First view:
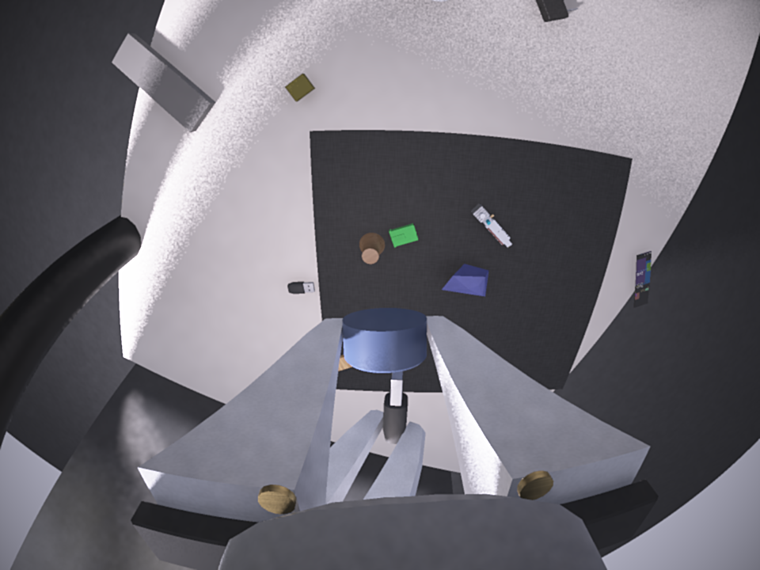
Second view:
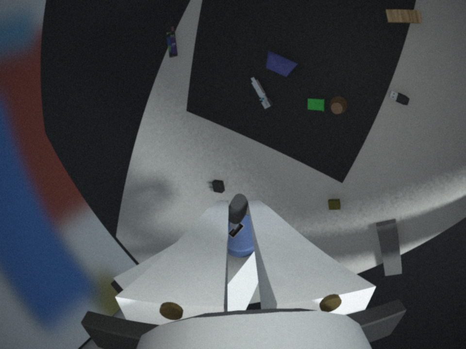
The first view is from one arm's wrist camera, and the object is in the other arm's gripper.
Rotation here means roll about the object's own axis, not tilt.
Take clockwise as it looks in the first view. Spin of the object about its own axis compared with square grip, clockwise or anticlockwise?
anticlockwise
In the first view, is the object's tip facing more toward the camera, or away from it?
toward
